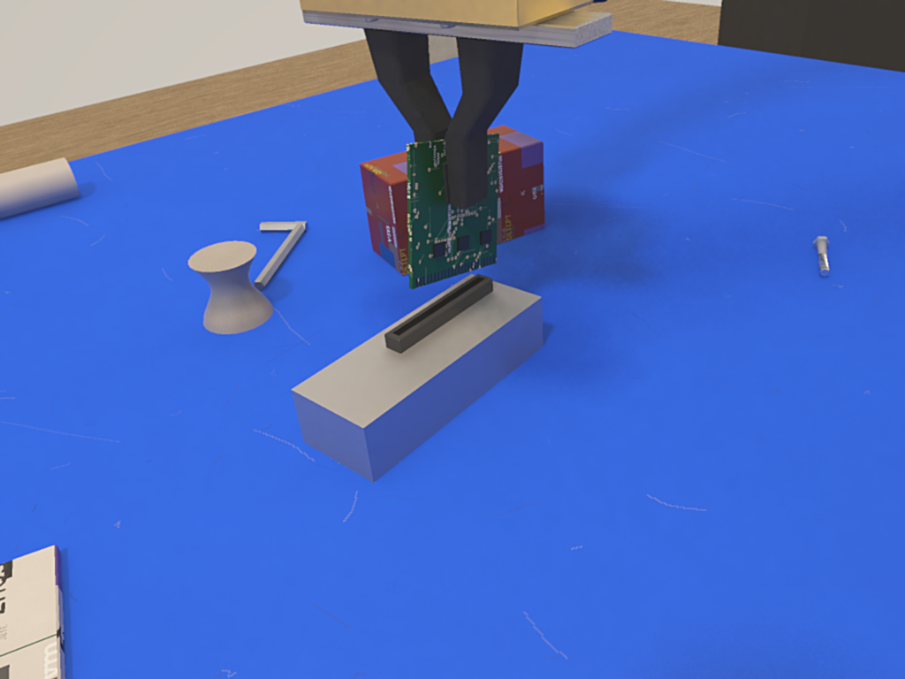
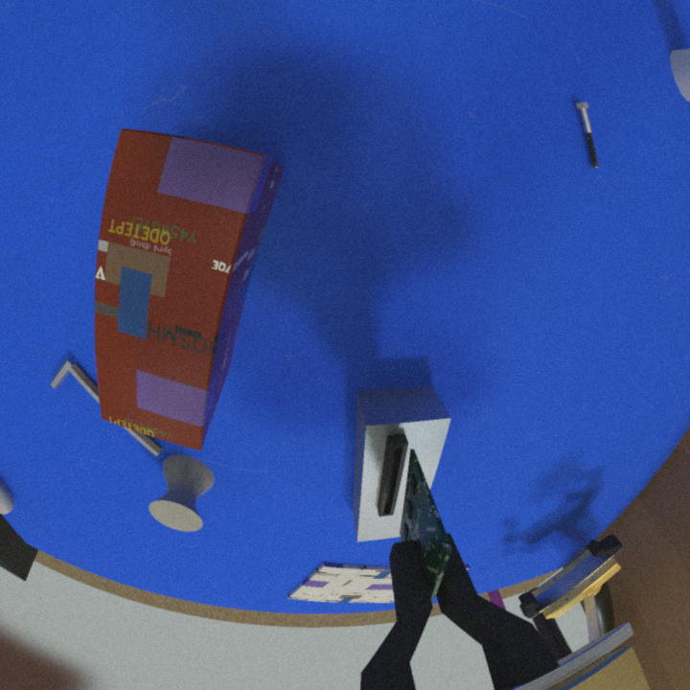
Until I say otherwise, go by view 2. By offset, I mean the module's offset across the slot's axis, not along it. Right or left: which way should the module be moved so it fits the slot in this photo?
left
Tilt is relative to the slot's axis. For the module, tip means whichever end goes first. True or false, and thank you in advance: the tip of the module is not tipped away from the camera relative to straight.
False
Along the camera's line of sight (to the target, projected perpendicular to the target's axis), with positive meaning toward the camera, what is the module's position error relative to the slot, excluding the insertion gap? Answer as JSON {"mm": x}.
{"mm": 5.1}
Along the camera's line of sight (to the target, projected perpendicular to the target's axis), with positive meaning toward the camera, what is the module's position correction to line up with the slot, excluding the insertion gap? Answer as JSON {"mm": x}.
{"mm": -5.1}
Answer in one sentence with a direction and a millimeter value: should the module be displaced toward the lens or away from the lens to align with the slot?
It should be displaced 5.1 mm away from the lens.
